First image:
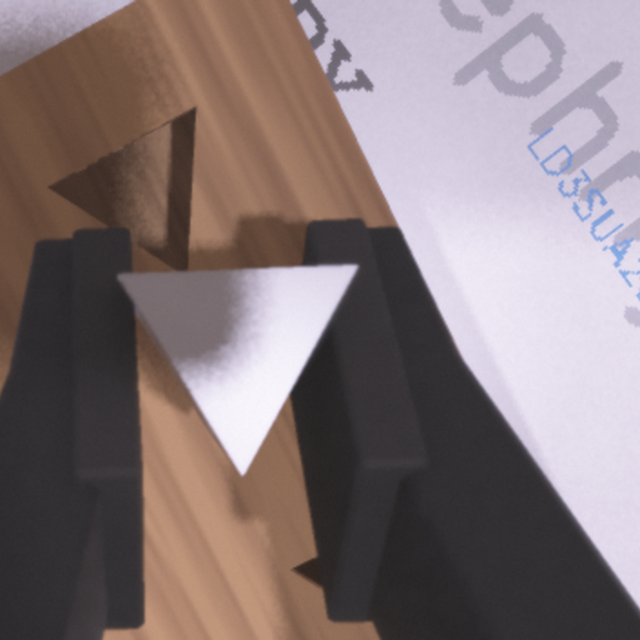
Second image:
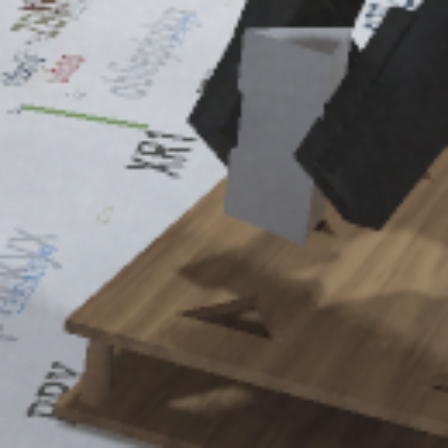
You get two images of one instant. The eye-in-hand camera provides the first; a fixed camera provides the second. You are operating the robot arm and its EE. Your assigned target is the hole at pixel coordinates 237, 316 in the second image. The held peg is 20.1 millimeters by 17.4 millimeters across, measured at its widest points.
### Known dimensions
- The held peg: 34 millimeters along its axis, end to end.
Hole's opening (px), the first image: (143, 190)
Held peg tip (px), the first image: (207, 332)
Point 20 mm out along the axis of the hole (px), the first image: (140, 177)
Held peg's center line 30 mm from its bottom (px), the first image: (234, 338)
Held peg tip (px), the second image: (284, 222)
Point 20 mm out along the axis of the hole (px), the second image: (256, 212)
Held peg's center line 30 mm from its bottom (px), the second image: (305, 62)
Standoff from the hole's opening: 12.5 mm
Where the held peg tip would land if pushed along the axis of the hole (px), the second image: (272, 285)
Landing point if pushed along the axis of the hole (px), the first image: (203, 327)

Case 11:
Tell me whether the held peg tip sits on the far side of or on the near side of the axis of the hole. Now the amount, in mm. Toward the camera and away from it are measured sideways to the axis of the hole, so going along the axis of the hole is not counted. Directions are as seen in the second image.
Far side, 17.6 mm

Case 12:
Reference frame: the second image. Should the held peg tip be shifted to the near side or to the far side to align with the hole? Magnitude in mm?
Near side, 17.6 mm

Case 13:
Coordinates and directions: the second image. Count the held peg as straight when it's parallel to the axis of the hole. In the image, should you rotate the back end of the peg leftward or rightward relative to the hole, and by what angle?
Rightward, 3°

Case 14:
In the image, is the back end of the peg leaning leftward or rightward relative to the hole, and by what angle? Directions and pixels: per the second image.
Leftward, 3°

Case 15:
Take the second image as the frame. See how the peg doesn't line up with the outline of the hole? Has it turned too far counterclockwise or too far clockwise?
clockwise

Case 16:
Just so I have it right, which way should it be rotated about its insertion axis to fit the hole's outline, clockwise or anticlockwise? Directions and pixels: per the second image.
Anticlockwise

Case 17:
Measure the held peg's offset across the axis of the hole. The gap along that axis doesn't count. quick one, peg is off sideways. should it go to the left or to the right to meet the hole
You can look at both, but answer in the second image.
to the left

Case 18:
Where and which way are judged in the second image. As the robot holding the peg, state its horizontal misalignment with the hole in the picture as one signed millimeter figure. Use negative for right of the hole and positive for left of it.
-5.2 mm
